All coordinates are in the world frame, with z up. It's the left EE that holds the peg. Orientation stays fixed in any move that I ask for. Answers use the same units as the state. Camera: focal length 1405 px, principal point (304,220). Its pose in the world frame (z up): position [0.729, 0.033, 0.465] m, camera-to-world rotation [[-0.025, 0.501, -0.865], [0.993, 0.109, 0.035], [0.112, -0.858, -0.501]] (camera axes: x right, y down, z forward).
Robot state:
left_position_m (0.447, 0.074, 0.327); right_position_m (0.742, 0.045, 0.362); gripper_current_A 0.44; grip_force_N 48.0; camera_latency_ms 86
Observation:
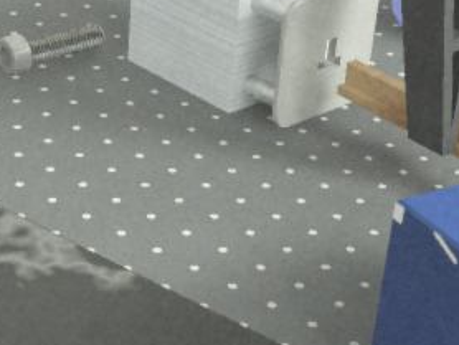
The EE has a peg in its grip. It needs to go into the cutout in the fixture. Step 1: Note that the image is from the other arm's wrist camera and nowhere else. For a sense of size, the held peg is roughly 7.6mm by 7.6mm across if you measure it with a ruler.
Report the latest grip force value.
48.0 N
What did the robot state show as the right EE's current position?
(0.742, 0.045, 0.362)
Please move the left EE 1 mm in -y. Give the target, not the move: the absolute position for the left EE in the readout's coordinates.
(0.447, 0.073, 0.327)
